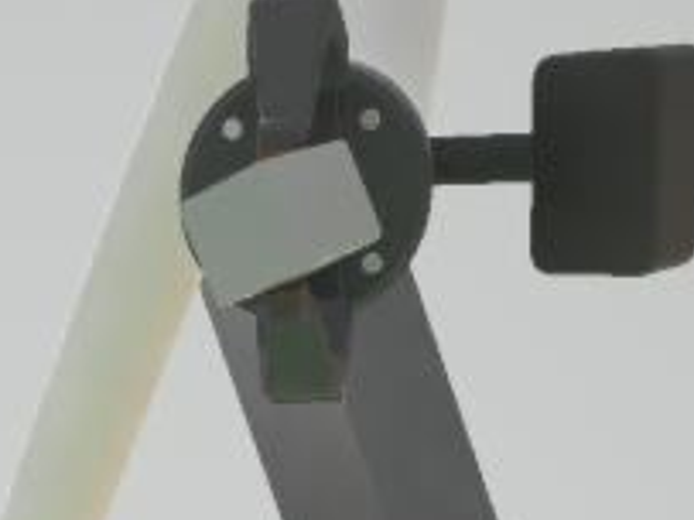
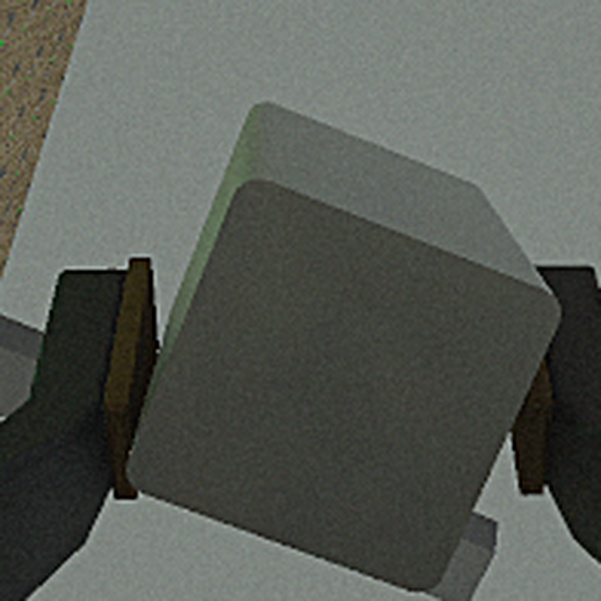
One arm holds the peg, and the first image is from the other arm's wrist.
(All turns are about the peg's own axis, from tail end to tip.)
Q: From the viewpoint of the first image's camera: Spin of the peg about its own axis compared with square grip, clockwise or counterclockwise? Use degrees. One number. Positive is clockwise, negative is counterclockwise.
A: -23
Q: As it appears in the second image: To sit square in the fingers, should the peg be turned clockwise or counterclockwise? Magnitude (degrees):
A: counterclockwise, 23°
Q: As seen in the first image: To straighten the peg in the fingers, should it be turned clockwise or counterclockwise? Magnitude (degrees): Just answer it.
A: clockwise, 23°
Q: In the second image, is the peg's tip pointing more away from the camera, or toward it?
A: away
